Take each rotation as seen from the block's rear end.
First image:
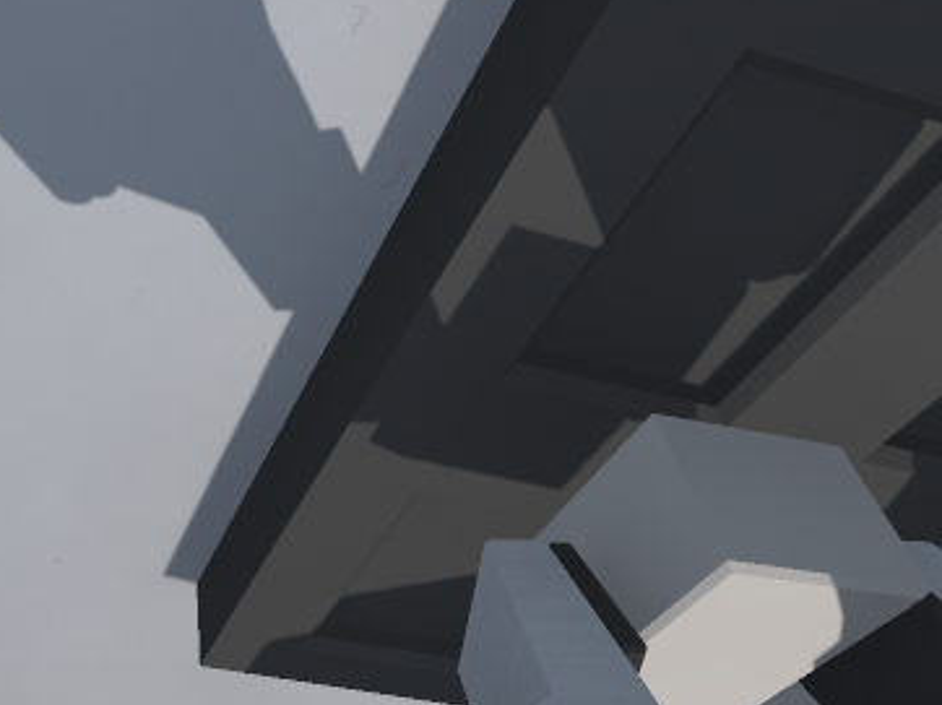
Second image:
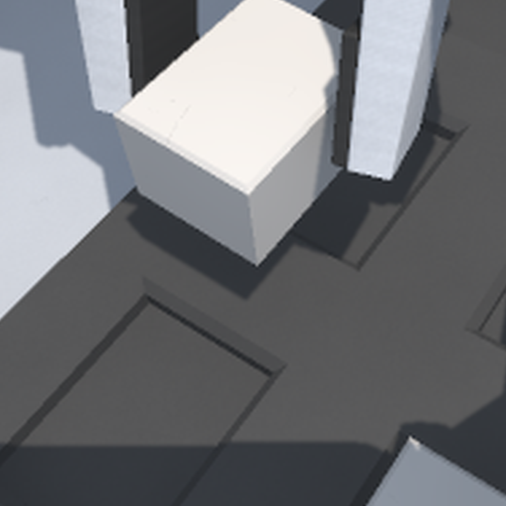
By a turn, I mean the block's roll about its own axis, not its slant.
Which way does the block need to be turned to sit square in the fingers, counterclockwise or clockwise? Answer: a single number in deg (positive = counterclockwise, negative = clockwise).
16
